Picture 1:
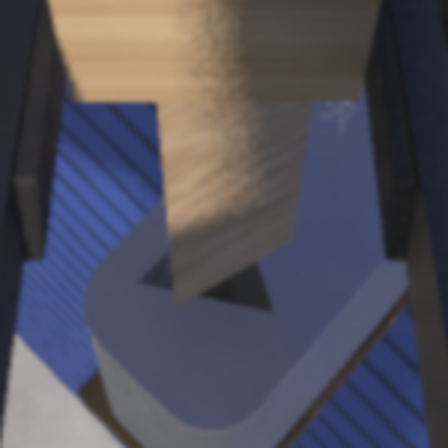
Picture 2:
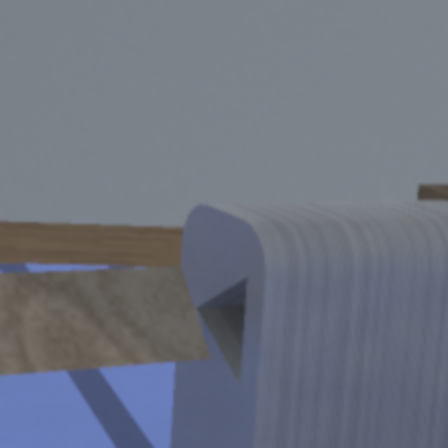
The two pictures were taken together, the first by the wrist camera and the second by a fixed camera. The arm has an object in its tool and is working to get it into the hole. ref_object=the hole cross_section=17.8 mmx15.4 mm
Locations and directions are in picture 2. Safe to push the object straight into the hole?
No. Turn the object 42° clockwise, as seen from its back end. Then guide it straight in.
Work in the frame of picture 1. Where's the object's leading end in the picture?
(215, 239)
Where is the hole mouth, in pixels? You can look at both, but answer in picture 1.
(214, 258)
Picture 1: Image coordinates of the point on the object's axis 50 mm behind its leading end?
(215, 71)
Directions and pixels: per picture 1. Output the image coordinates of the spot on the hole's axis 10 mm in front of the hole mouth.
(214, 233)
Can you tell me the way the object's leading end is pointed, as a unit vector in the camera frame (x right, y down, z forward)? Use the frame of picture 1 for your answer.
[0.00, 0.54, 0.84]
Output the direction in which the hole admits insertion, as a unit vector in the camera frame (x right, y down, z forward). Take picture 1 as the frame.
[0.00, 0.54, 0.84]
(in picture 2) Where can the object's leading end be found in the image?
(184, 326)
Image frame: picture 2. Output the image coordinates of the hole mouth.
(227, 323)
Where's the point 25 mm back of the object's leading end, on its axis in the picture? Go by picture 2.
(32, 336)
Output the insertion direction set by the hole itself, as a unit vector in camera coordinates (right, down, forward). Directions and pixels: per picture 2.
[0.74, -0.10, 0.66]
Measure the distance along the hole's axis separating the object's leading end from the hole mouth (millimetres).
7.7 mm
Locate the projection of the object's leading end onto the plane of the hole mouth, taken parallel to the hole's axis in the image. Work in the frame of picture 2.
(227, 323)
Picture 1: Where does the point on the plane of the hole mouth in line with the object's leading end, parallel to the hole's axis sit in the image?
(215, 258)
